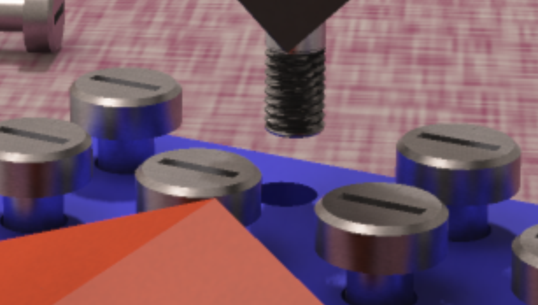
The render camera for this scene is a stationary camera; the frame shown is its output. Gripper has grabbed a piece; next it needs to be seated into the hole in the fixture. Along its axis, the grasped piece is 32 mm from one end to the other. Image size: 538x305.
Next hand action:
Shift the piece 1.6 mm left. Then push it straight in.
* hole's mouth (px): (283, 194)
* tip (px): (294, 128)
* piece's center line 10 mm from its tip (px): (295, 70)
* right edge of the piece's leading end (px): (324, 129)
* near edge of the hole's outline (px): (283, 206)
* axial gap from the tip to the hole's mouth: 11.2 mm
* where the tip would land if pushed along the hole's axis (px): (293, 193)
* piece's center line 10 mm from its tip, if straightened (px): (295, 70)
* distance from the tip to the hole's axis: 1.6 mm
